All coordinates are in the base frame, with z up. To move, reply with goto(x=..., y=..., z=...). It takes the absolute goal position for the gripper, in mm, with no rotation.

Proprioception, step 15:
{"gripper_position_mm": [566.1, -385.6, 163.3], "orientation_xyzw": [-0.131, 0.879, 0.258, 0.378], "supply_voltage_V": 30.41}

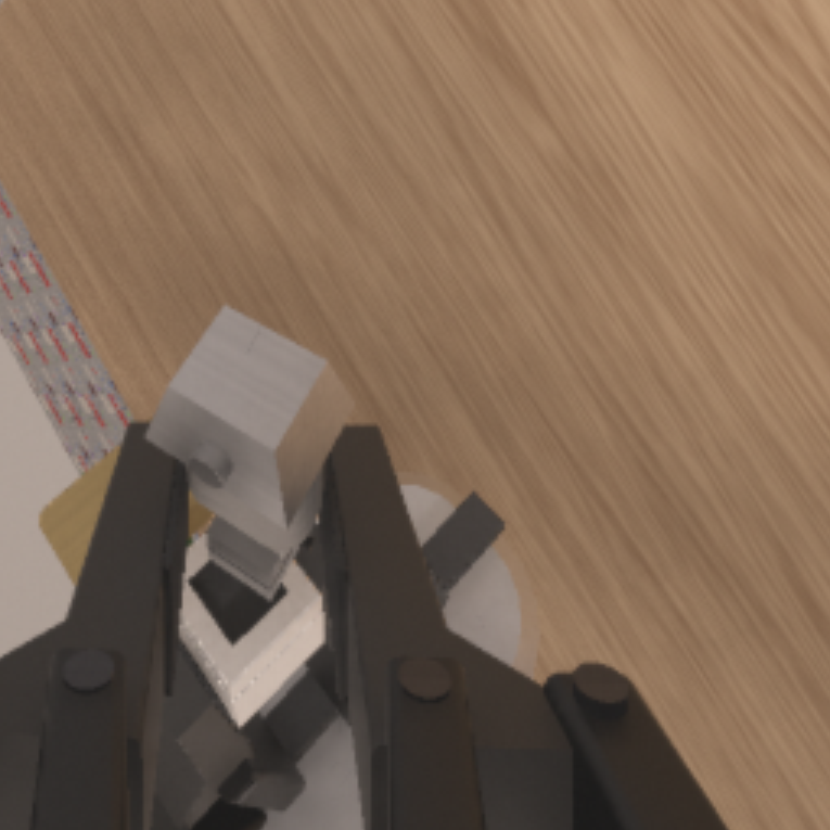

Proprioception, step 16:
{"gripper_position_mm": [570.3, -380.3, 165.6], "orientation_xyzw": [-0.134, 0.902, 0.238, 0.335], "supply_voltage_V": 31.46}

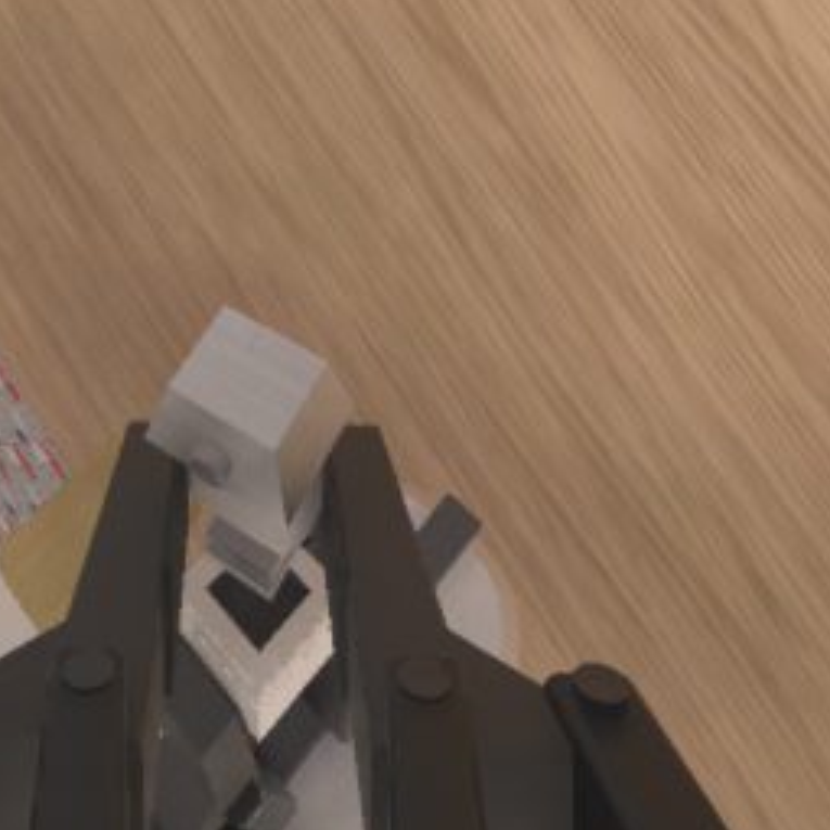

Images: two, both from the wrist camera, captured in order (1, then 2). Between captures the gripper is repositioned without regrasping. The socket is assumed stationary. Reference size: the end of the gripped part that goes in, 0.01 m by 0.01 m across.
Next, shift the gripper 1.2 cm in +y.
goto(x=570.3, y=-368.3, z=165.6)
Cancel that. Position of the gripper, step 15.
[566.1, -385.6, 163.3]
